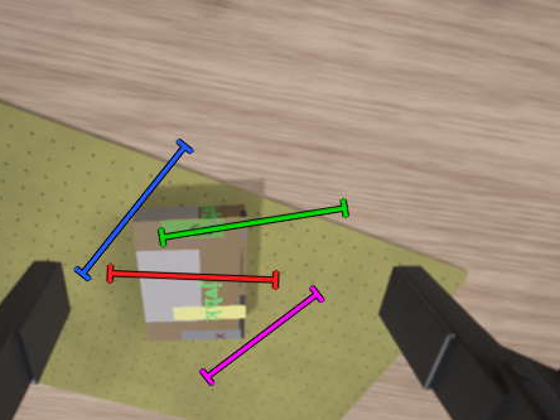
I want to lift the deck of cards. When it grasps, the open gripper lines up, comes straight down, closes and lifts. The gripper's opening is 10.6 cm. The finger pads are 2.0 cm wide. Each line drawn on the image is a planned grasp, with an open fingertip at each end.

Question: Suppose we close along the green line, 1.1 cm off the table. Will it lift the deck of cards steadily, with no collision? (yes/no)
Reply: no
